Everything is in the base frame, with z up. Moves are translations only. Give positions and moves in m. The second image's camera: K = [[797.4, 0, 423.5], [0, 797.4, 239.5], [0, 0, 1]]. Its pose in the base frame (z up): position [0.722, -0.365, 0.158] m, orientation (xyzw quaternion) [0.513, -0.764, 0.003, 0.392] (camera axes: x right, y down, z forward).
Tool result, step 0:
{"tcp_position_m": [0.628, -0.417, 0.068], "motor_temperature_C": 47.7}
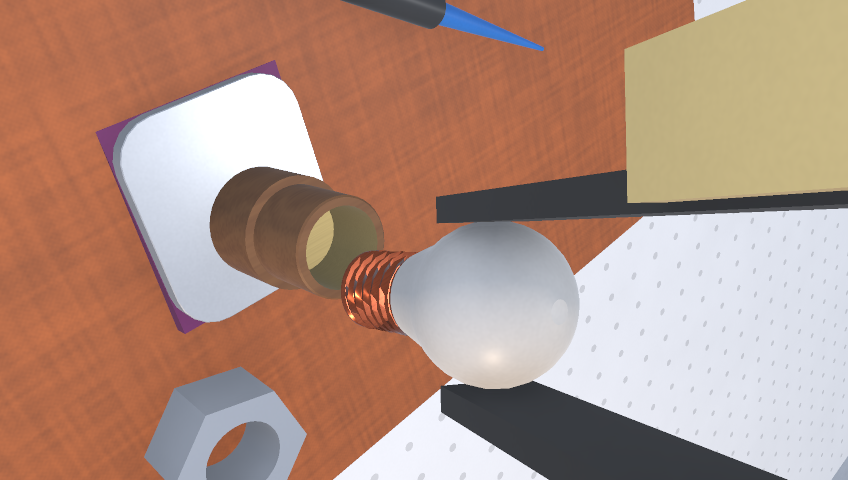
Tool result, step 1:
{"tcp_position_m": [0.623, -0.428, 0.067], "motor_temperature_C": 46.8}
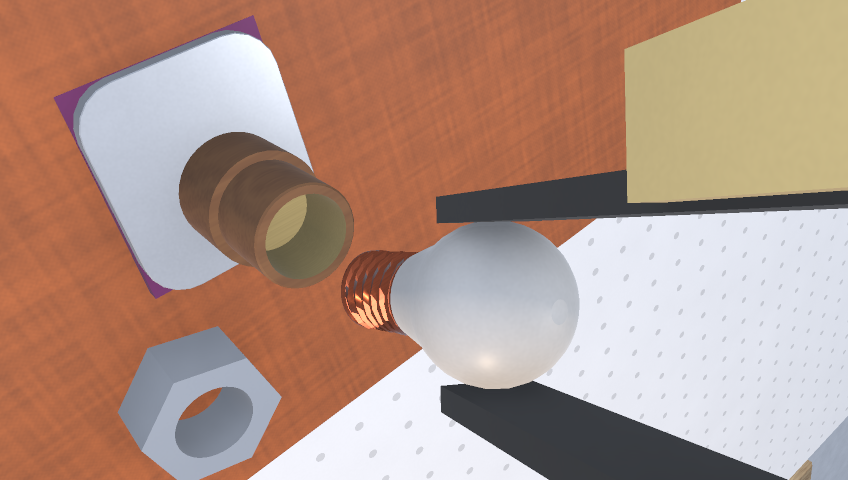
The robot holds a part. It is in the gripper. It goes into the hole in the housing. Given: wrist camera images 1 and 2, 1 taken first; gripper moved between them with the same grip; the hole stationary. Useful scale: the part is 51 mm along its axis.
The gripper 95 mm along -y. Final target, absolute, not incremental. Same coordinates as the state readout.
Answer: [0.623, -0.523, 0.067]
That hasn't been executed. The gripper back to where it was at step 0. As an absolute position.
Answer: [0.628, -0.417, 0.068]
